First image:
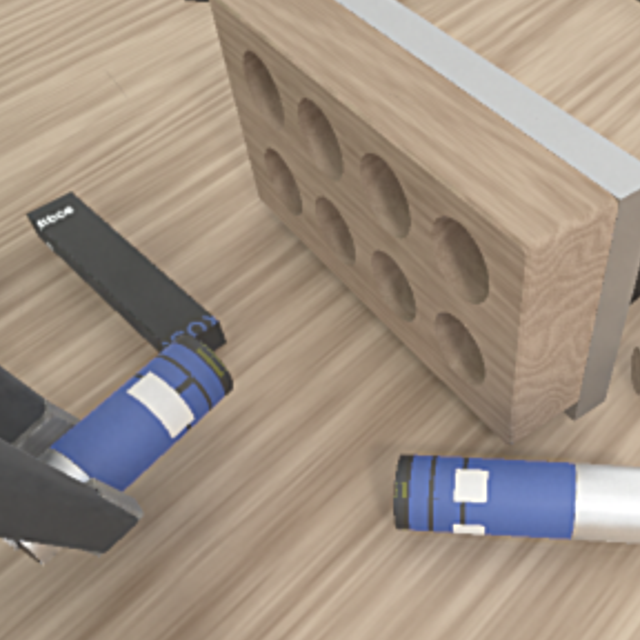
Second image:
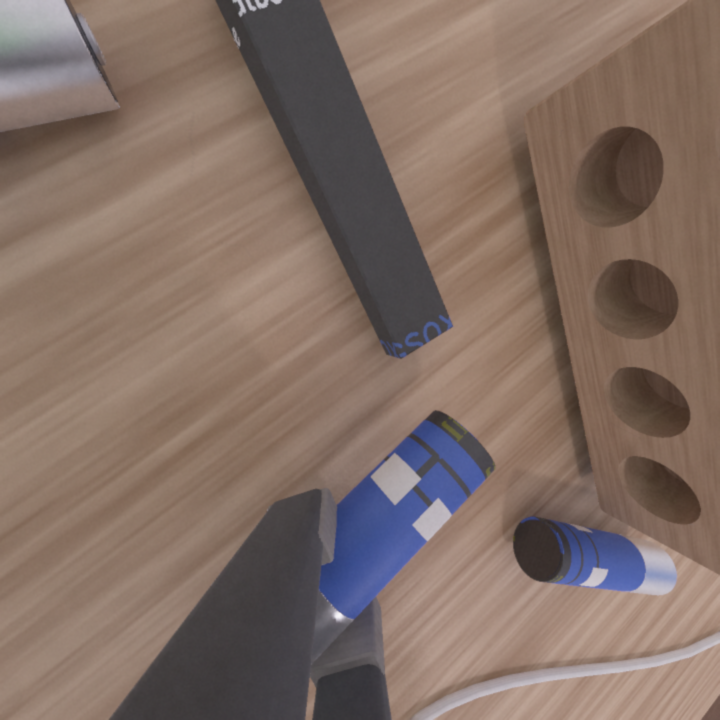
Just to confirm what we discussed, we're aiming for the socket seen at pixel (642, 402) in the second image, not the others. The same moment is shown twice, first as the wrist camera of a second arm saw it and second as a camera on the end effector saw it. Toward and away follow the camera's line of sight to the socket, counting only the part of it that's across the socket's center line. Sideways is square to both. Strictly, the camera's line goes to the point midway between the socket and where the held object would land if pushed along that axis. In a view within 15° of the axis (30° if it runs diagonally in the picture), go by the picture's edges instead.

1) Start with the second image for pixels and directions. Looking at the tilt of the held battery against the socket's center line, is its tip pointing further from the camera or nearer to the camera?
nearer
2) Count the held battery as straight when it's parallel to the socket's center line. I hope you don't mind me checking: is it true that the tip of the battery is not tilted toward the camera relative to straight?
No
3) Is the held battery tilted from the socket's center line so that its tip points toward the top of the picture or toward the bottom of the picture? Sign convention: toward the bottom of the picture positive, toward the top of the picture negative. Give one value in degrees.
-14
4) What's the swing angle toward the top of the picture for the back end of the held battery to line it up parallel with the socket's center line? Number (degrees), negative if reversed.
14
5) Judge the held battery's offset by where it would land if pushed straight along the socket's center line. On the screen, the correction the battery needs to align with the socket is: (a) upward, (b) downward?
(b) downward
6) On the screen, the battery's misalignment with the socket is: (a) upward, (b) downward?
(a) upward
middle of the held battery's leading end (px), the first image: (207, 363)
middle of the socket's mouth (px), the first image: (393, 287)
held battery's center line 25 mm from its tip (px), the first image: (143, 419)
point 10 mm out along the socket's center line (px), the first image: (365, 301)
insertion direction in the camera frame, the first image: [0.80, -0.51, 0.32]
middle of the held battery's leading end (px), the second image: (463, 438)
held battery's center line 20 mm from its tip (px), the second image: (409, 493)
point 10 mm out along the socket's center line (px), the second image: (620, 416)
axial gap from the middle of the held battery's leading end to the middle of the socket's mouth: 57 mm
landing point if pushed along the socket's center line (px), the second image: (611, 355)
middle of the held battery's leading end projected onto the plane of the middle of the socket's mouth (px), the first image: (368, 278)
